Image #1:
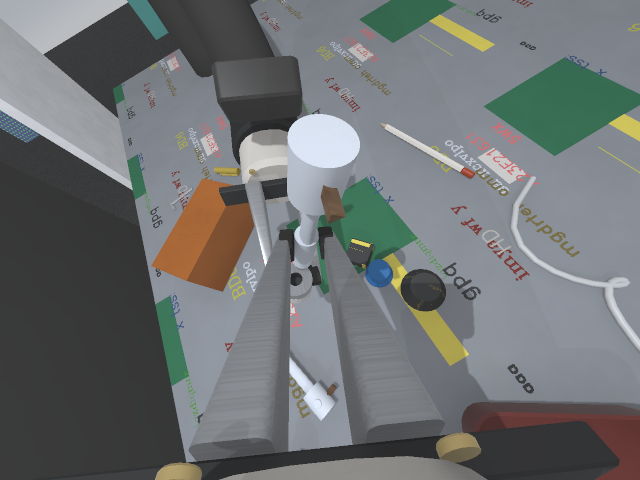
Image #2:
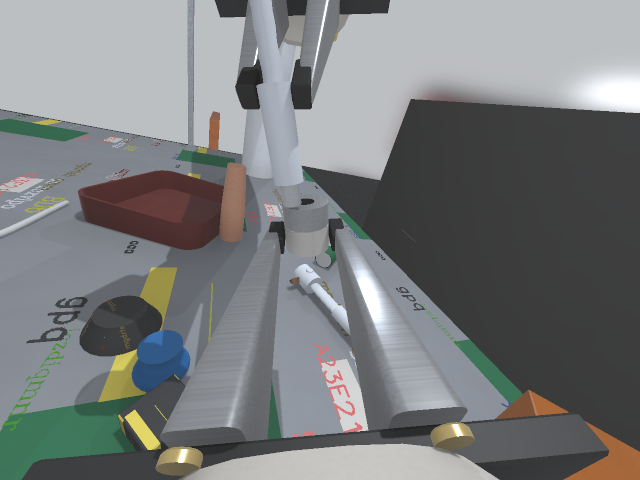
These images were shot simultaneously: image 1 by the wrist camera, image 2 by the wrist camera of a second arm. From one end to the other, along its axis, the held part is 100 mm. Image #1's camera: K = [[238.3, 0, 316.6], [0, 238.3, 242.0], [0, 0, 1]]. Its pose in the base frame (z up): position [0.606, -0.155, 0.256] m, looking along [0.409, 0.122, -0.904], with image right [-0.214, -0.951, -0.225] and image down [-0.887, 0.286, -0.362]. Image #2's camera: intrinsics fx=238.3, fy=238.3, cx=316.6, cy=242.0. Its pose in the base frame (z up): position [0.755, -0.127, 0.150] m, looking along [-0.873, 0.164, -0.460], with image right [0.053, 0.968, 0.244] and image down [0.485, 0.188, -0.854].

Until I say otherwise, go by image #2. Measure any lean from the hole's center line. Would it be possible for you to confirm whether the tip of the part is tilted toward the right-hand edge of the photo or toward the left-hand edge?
It is tilted toward the right-hand edge.
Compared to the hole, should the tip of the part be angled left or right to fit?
Left.
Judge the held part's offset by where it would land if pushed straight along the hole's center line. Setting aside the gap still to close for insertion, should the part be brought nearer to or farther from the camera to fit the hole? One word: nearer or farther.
farther
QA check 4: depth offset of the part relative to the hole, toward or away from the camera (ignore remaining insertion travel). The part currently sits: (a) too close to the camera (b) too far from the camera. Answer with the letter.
a
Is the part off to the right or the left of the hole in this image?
The left
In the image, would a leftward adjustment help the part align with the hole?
No
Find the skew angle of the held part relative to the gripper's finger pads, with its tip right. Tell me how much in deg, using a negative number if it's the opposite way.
6
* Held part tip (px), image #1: [301, 264]
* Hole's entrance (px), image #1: [295, 279]
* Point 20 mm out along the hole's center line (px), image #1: [294, 268]
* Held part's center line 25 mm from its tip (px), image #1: [304, 249]
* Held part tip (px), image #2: [292, 204]
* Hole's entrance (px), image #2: [305, 201]
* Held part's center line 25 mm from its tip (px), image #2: [282, 141]
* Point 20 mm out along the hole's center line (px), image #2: [302, 156]
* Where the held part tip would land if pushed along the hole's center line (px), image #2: [292, 208]
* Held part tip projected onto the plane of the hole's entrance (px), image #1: [301, 265]
